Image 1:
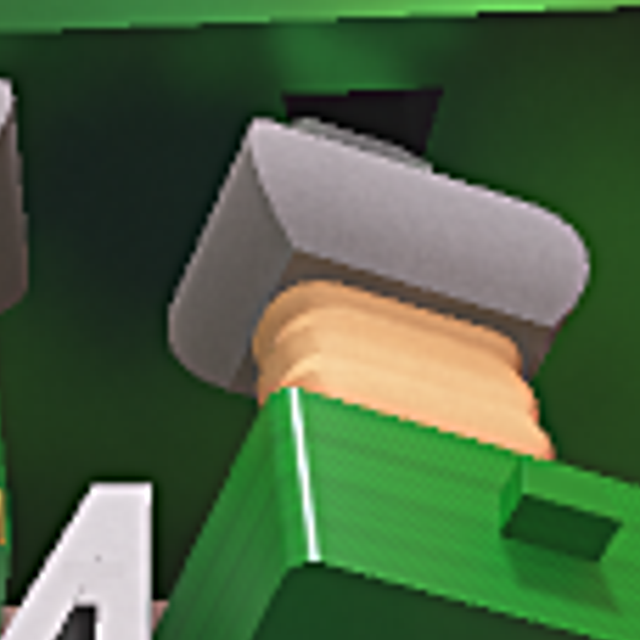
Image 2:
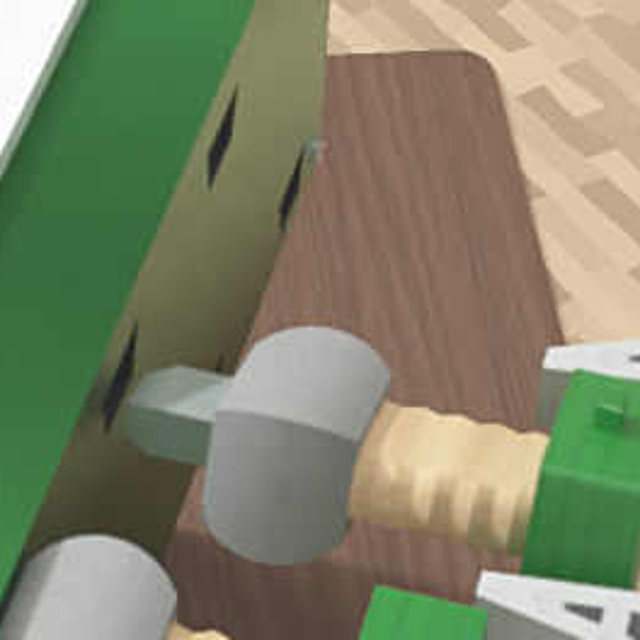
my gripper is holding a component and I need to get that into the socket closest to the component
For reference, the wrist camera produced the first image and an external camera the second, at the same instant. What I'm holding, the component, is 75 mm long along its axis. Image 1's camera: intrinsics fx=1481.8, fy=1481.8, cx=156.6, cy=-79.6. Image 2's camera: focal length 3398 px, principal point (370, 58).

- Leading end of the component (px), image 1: (343, 153)
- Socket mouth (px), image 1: (362, 129)
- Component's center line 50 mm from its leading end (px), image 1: (416, 485)
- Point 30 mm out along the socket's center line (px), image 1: (403, 294)
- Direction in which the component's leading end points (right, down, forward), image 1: [0.00, -0.38, 0.92]
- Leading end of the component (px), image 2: (134, 405)
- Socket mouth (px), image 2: (119, 383)
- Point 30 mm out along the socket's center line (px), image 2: (321, 429)
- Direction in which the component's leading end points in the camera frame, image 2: [-0.97, -0.20, 0.14]
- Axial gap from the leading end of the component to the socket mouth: 2.9 mm
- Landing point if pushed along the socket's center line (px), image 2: (114, 401)
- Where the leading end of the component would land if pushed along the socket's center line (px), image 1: (340, 139)

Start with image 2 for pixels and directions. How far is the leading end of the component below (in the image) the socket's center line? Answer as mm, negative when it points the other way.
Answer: 2.6

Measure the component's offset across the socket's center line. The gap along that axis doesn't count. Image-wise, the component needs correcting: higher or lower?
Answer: Higher

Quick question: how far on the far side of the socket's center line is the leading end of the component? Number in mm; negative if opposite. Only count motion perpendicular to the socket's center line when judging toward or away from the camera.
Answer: -0.7

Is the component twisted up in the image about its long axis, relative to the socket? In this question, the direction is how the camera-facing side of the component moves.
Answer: Yes

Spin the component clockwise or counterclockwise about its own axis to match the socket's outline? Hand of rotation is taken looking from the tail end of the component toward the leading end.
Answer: Counterclockwise

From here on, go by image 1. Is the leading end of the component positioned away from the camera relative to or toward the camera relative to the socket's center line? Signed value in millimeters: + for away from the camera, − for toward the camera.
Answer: 0.7

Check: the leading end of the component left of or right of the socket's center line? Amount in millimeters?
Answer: Left, 2.6 mm

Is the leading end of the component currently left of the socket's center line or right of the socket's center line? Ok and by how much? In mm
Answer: Left, 2.6 mm
